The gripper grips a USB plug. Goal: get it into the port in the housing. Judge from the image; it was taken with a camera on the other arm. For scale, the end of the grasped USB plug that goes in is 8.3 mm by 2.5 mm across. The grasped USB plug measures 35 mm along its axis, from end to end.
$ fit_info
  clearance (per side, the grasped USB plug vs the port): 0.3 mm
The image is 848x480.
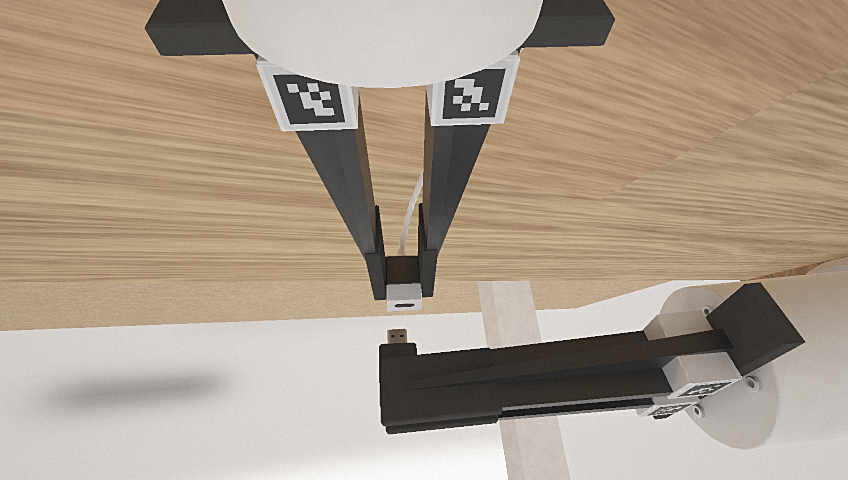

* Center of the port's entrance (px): [404, 305]
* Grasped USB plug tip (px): [396, 330]
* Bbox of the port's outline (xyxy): [394, 303, 414, 307]
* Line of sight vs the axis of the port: 61°
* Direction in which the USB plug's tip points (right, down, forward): [-0.09, -0.78, 0.62]
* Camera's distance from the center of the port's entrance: 16.8 cm
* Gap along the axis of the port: 11.2 mm
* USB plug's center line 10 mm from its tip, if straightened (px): [397, 352]
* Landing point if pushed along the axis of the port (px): [395, 306]

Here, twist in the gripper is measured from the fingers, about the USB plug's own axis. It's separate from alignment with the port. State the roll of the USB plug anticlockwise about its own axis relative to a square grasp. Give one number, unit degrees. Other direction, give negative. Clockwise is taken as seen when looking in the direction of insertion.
-7
